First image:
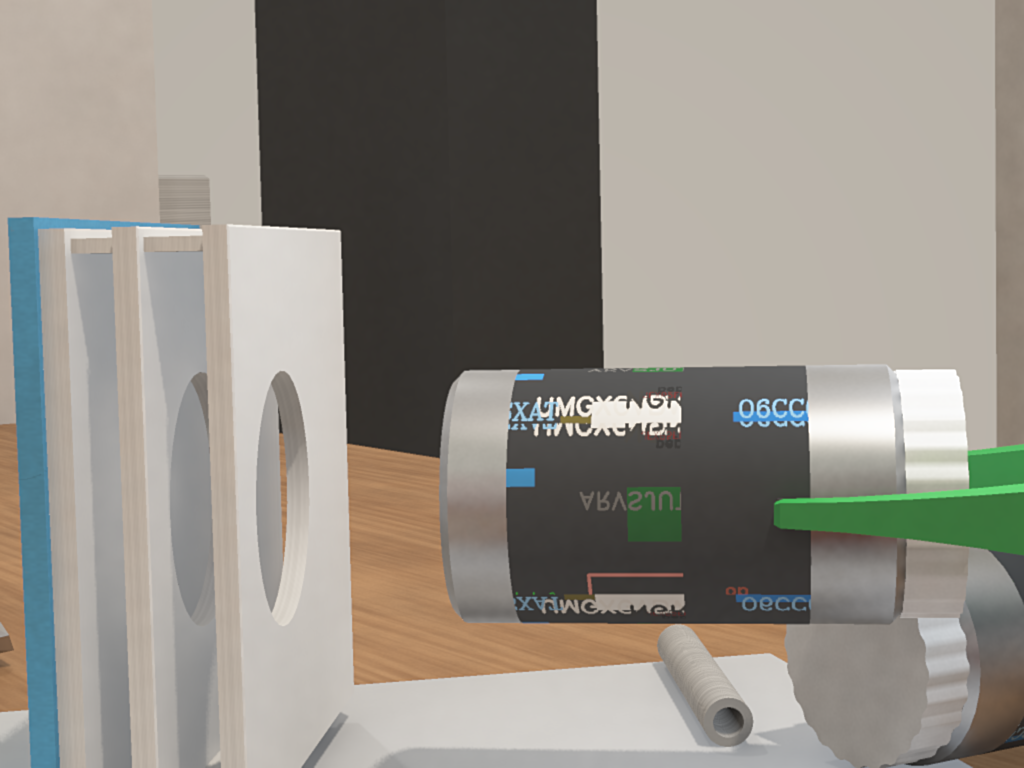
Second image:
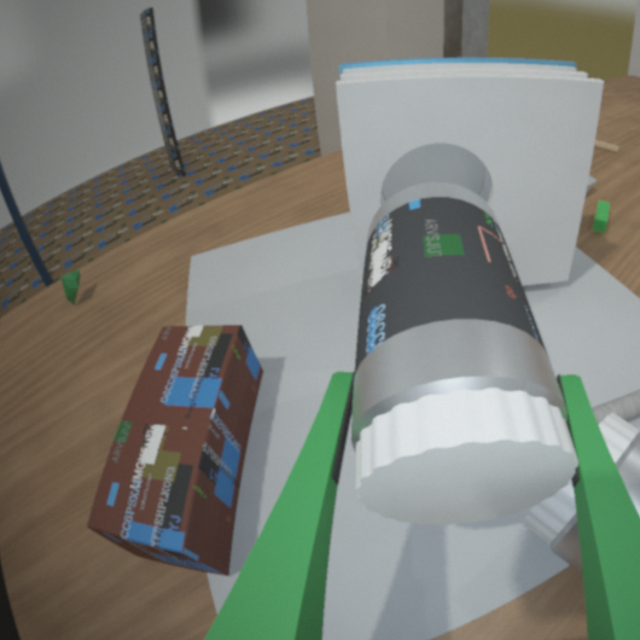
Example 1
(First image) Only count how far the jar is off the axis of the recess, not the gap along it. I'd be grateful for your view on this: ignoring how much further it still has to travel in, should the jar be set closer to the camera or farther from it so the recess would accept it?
farther
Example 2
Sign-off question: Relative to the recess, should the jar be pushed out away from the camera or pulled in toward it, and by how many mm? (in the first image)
Out away from the camera, 6.5 mm
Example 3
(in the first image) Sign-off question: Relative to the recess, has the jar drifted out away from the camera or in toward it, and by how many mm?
In toward the camera, 6.5 mm
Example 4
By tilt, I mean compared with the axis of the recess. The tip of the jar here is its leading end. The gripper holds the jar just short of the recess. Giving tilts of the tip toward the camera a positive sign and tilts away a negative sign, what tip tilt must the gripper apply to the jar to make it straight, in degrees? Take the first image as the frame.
+3°
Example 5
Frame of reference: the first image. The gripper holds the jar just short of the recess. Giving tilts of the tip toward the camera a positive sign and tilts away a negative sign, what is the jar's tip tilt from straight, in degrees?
-3°
